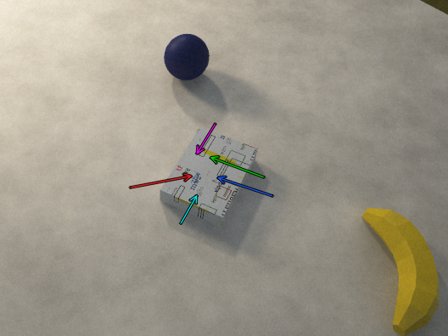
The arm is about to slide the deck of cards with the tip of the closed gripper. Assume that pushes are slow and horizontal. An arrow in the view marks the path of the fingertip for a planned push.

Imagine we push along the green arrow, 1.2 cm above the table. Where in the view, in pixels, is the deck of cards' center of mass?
(209, 174)

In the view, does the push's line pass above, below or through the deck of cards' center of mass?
Above it

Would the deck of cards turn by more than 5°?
Yes.
